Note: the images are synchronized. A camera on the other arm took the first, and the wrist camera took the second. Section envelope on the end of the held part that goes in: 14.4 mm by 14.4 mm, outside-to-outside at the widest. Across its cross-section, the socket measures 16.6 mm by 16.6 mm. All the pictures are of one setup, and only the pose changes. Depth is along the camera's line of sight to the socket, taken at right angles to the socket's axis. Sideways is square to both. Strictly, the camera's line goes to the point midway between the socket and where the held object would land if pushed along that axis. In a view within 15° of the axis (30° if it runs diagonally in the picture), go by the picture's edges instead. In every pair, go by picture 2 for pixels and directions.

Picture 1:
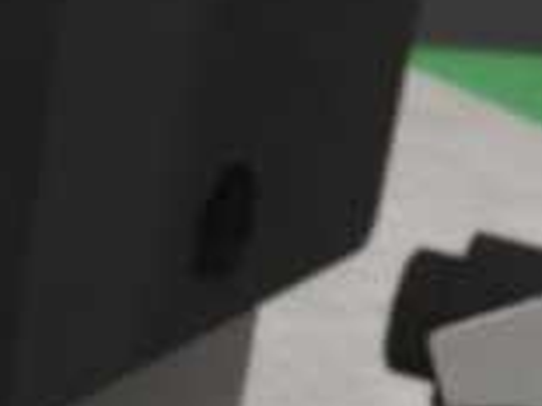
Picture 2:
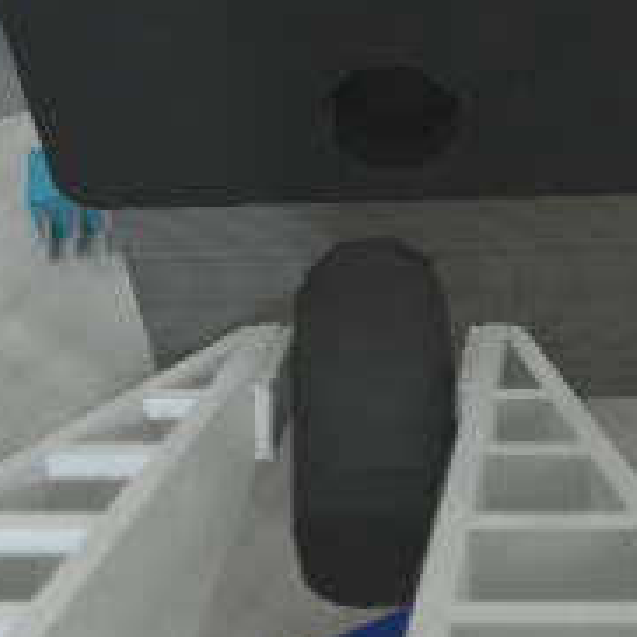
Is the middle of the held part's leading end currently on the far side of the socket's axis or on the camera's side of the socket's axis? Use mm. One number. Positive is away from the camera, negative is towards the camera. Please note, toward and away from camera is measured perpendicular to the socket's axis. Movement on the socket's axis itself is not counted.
3

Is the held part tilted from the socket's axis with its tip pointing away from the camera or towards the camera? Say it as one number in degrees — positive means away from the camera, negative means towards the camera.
2
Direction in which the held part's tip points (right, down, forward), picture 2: [-0.14, -0.60, 0.78]
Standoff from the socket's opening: 25 mm

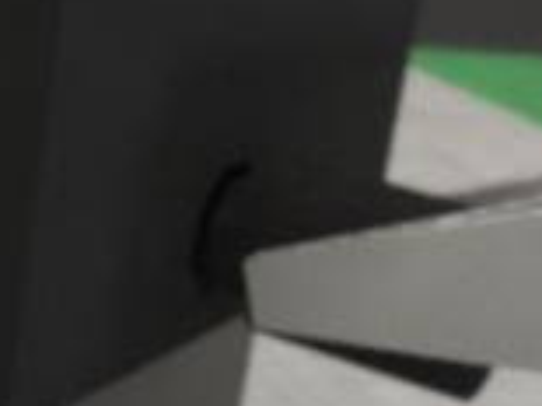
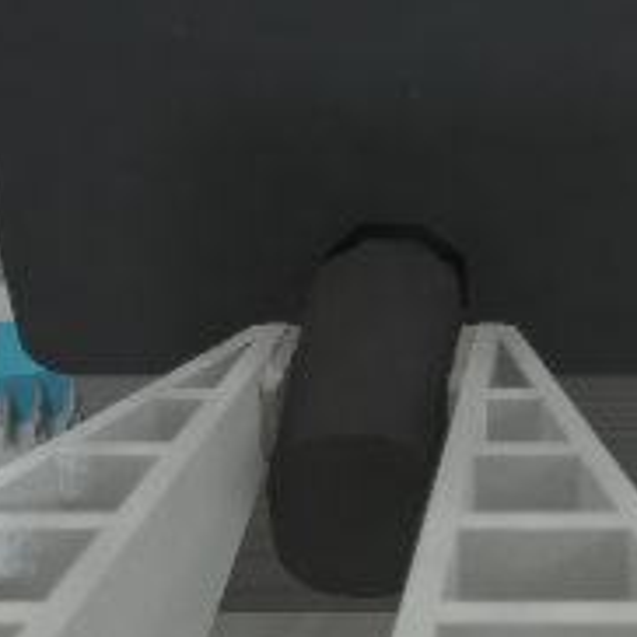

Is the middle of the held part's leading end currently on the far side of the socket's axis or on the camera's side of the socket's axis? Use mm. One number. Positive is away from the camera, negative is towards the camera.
0

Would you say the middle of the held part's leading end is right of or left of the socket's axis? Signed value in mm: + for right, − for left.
0

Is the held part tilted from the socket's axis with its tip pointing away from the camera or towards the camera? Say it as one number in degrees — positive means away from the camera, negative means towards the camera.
0
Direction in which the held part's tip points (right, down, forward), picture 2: [0.00, -0.50, 0.86]
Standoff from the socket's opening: 1 mm

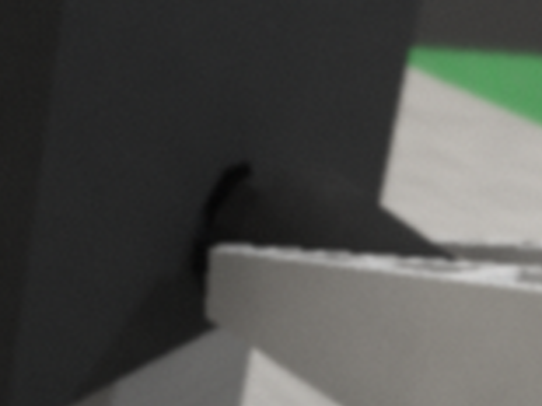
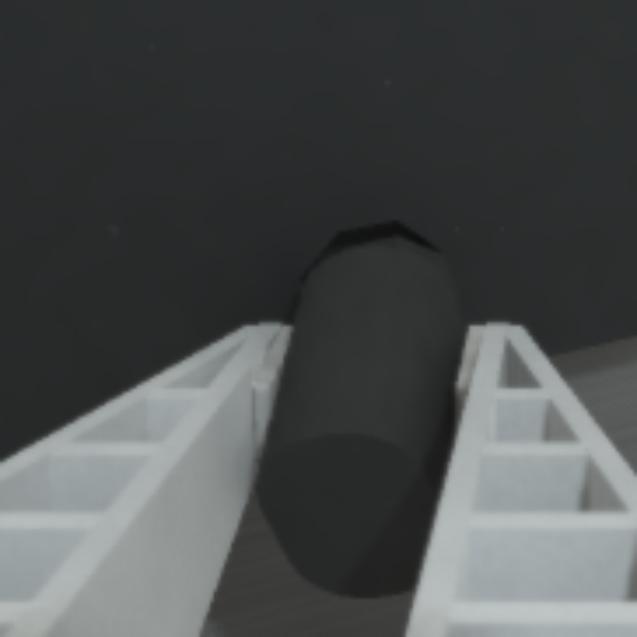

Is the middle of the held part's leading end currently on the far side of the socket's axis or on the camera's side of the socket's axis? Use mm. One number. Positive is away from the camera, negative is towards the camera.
-1

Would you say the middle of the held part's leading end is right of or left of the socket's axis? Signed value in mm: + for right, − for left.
2

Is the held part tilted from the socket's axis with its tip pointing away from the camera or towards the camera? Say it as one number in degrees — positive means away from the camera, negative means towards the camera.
-2
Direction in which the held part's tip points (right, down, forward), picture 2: [0.00, -0.50, 0.86]
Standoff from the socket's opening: 3 mm

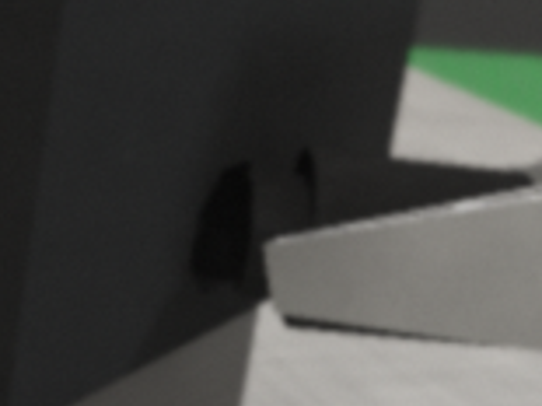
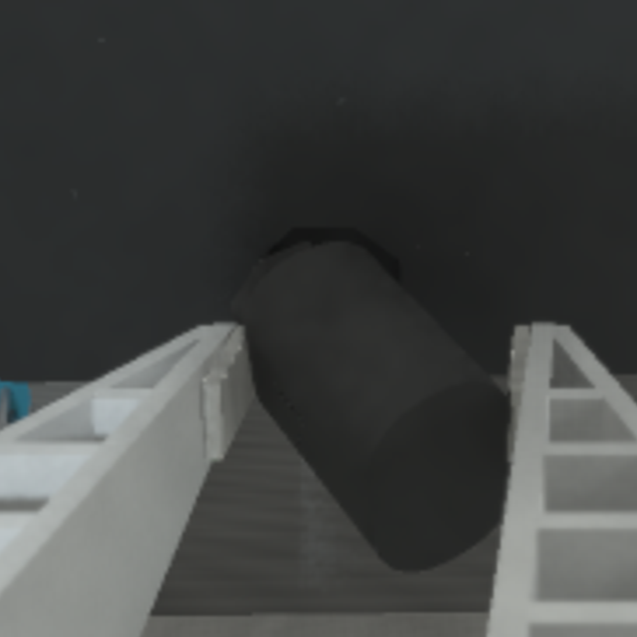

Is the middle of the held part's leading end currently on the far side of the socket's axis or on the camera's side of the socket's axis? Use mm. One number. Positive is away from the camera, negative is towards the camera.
0

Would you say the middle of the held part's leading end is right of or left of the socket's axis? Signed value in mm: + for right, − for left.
-4

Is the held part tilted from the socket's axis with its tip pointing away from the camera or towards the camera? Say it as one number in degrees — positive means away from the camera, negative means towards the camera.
12
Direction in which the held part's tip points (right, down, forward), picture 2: [-0.57, -0.39, 0.72]
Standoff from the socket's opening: 4 mm

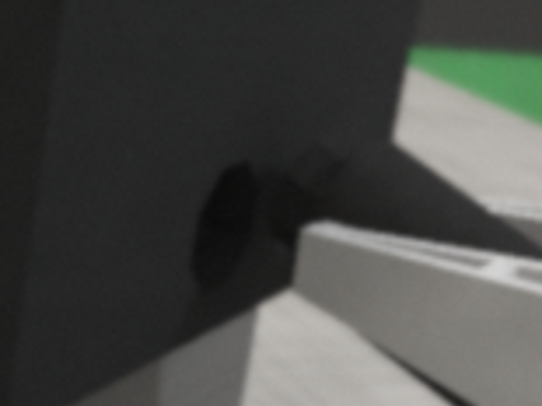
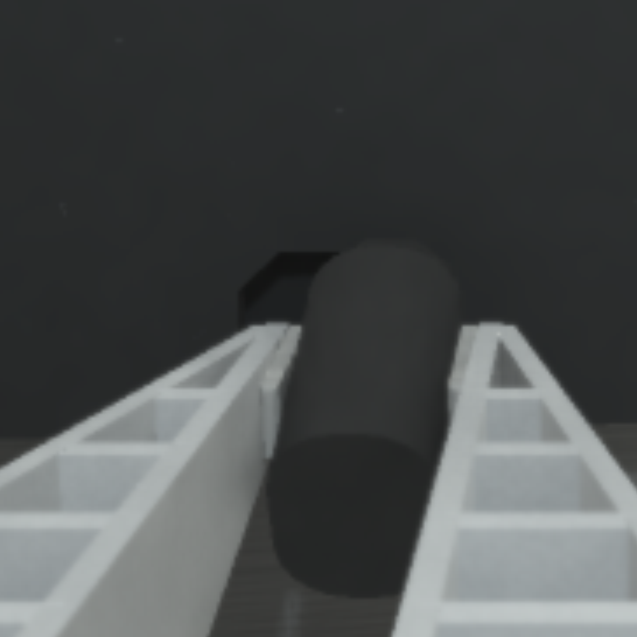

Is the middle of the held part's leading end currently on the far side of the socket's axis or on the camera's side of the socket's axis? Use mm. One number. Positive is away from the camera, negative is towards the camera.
-7

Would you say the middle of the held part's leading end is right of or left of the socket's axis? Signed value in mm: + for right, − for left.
9

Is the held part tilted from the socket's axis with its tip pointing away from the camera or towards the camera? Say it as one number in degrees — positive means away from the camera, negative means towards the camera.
-19
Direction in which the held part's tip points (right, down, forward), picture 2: [0.00, -0.50, 0.86]
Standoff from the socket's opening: 5 mm
